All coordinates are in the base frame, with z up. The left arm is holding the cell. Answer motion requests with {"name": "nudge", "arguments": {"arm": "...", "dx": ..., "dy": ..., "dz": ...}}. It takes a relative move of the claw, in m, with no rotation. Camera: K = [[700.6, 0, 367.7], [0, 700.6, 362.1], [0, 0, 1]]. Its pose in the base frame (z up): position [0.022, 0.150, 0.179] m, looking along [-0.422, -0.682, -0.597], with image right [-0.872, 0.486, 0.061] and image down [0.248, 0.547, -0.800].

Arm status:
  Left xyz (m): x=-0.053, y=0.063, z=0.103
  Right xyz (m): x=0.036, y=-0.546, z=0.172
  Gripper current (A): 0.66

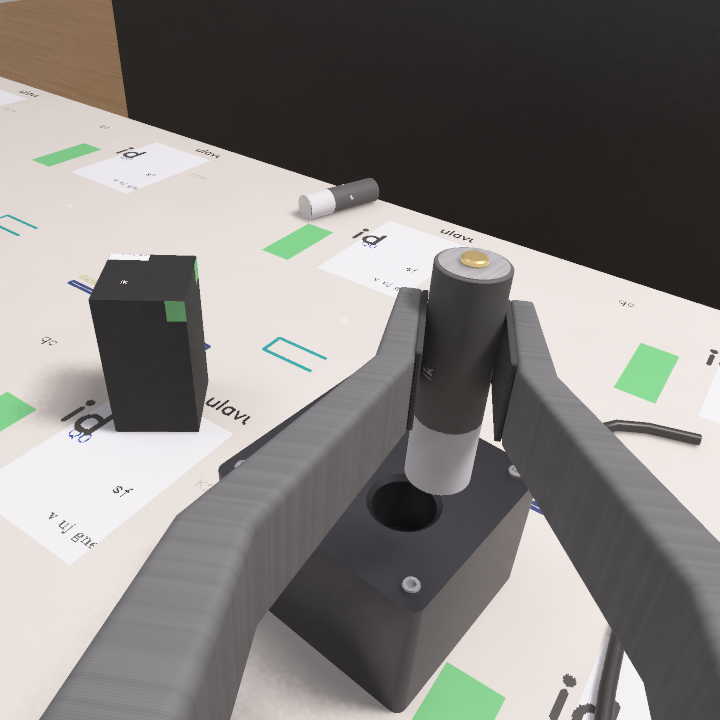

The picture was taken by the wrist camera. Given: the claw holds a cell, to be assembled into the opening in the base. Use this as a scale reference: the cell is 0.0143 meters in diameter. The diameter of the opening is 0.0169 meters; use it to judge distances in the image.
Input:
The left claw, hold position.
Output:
{"name": "nudge", "arguments": {"arm": "left", "dx": 0.000, "dy": 0.000, "dz": 0.000}}
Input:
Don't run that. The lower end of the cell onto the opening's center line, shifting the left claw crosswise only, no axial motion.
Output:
{"name": "nudge", "arguments": {"arm": "left", "dx": -0.004, "dy": -0.015, "dz": 0.000}}
